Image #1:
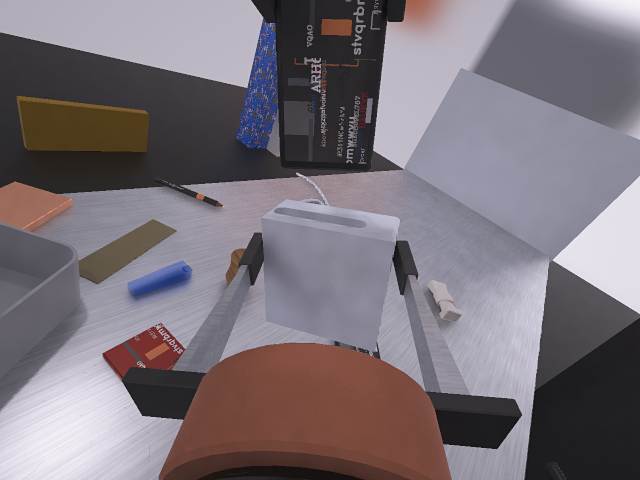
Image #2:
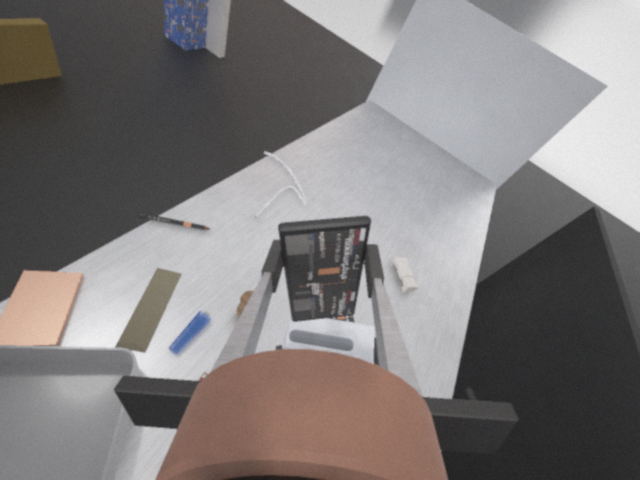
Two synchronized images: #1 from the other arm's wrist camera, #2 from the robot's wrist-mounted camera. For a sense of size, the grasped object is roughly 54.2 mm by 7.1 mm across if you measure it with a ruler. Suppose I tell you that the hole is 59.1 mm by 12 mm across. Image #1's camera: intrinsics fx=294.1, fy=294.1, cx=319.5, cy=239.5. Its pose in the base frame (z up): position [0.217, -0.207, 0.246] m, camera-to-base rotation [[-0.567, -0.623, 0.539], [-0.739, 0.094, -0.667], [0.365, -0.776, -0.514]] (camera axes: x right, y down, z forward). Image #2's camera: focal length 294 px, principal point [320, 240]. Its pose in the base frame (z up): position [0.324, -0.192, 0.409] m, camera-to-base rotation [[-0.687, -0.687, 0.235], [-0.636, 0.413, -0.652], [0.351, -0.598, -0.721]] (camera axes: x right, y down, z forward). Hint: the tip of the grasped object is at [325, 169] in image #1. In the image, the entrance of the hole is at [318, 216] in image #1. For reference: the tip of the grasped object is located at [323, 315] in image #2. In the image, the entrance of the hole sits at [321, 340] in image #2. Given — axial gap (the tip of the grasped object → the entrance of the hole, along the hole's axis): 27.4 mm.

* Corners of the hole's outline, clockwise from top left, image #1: [271, 212], [279, 206], [368, 221], [364, 229]
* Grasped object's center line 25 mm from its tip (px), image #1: [327, 124]
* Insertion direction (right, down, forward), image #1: [-0.05, 0.89, 0.45]
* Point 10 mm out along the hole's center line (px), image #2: [321, 335]
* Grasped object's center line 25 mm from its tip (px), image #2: [323, 300]
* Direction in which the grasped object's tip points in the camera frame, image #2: [0.00, 0.67, 0.74]
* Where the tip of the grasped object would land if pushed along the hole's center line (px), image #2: [322, 330]
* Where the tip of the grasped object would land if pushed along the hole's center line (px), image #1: [323, 211]
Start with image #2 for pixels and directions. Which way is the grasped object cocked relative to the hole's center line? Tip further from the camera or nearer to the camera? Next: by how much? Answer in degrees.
1 degree further
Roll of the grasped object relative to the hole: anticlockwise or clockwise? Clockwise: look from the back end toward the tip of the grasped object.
Anticlockwise
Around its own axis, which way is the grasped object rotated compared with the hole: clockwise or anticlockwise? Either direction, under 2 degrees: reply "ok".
Anticlockwise
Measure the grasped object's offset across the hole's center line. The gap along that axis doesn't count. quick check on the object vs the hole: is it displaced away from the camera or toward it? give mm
away from the camera, 9.3 mm
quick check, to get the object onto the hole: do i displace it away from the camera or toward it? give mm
toward the camera, 9.3 mm
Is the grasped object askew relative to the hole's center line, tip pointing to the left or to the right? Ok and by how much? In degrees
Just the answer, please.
1 degree right
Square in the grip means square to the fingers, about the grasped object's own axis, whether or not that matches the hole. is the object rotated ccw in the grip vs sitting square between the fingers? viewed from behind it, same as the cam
yes
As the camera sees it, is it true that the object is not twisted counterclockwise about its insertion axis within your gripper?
No
